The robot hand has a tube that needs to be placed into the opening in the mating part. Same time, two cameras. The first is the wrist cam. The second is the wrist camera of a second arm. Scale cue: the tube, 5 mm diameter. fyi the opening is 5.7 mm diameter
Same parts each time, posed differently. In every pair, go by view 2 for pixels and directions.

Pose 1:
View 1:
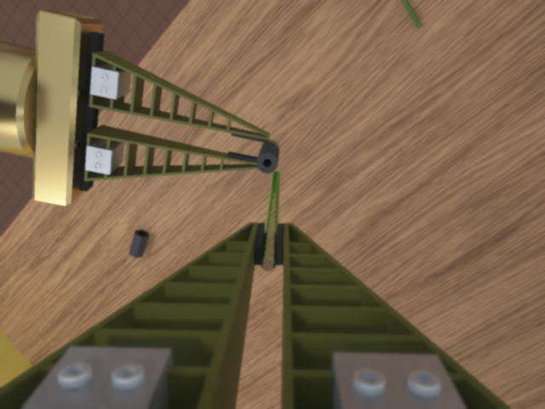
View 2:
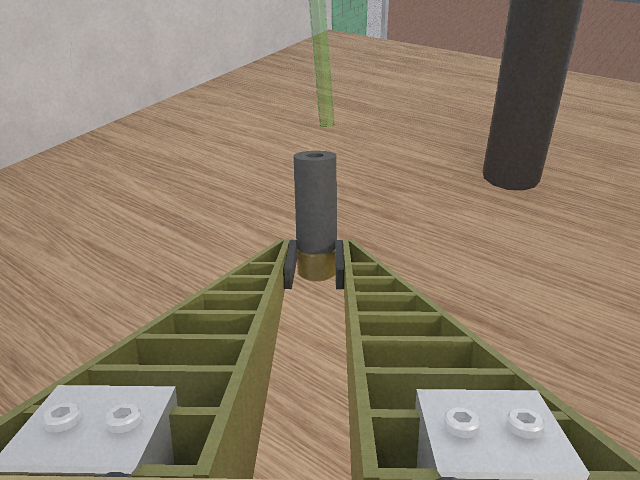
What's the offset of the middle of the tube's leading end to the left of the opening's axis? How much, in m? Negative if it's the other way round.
-0.0040
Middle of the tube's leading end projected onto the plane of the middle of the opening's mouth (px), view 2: (327, 150)

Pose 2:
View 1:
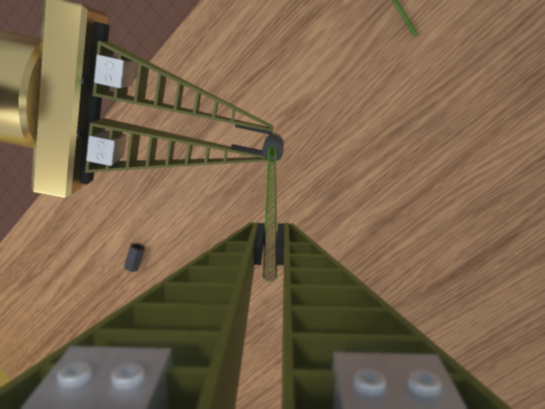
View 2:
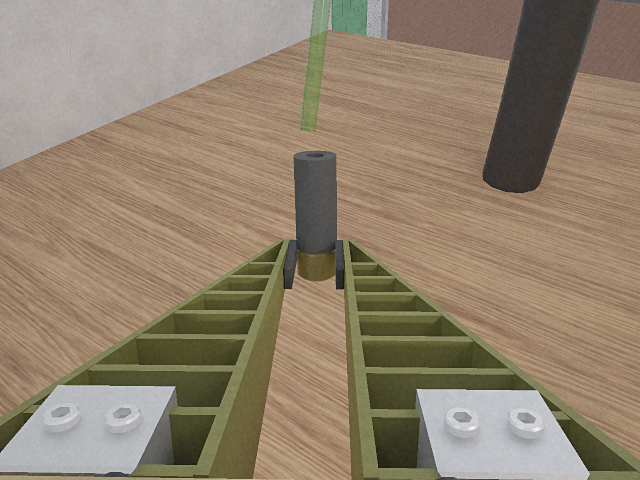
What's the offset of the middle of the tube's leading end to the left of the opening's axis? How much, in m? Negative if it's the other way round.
0.0021
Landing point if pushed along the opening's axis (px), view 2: (308, 155)

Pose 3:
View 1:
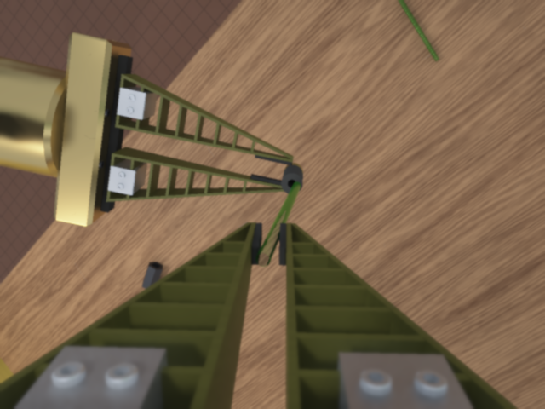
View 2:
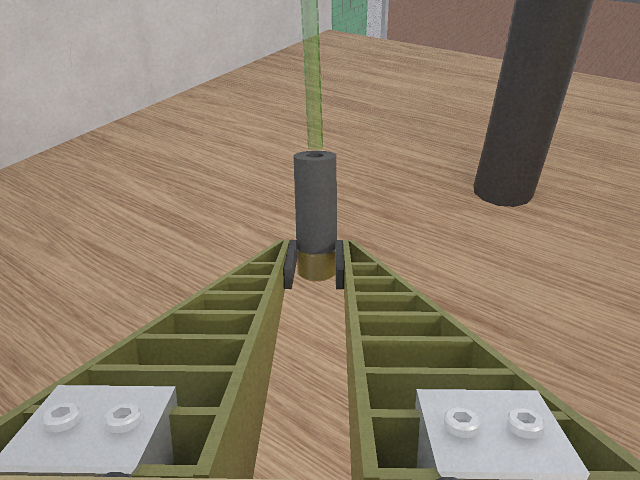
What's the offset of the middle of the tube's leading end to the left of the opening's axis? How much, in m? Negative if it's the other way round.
-0.0002
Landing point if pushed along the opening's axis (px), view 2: (315, 152)

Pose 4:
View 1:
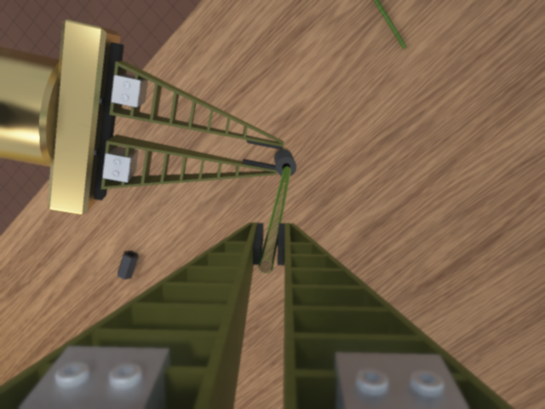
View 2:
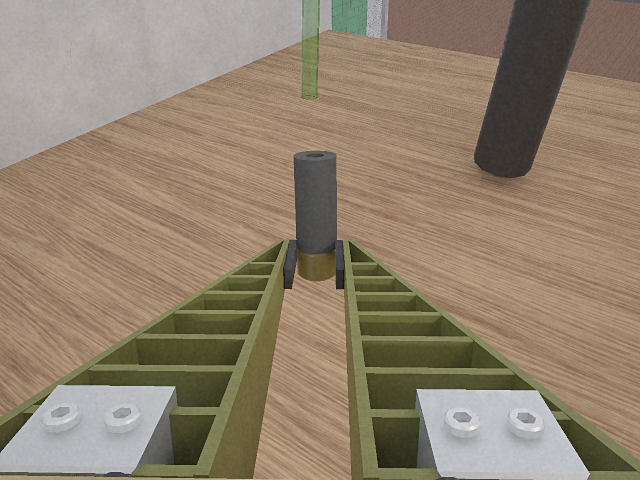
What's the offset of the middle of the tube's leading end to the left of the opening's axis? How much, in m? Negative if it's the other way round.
0.0015
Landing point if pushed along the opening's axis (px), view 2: (310, 156)

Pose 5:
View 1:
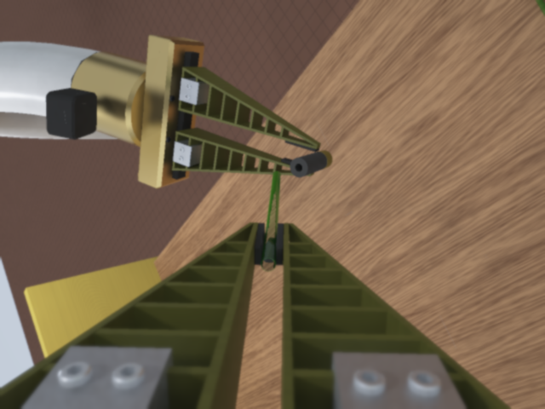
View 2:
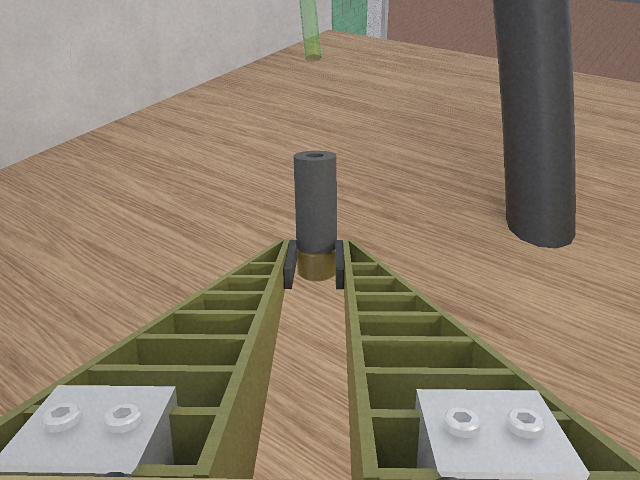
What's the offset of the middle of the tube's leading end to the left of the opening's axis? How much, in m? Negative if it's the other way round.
0.0000
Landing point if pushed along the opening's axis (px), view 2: (314, 155)

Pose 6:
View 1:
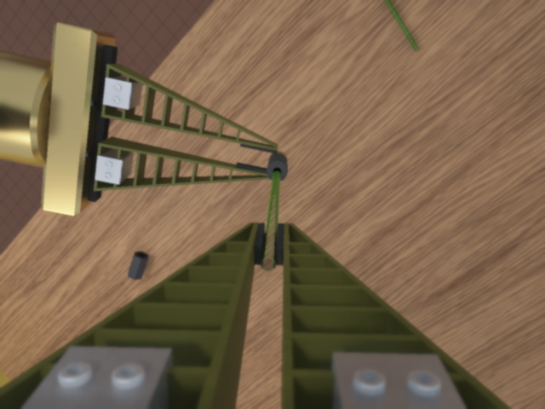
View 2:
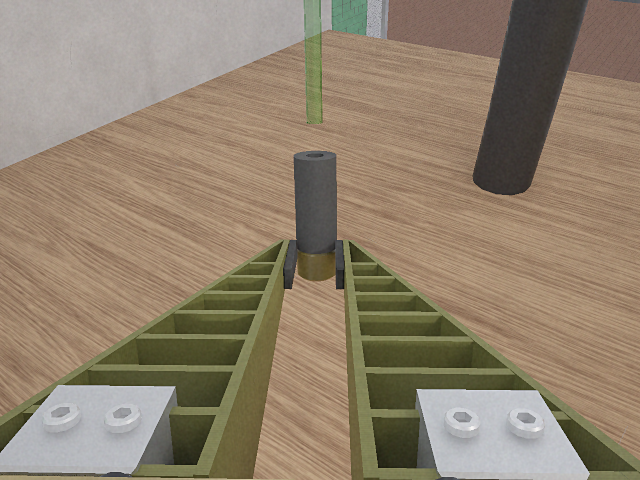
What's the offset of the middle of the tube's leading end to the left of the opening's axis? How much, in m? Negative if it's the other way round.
0.0000
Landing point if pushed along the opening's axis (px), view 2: (315, 155)
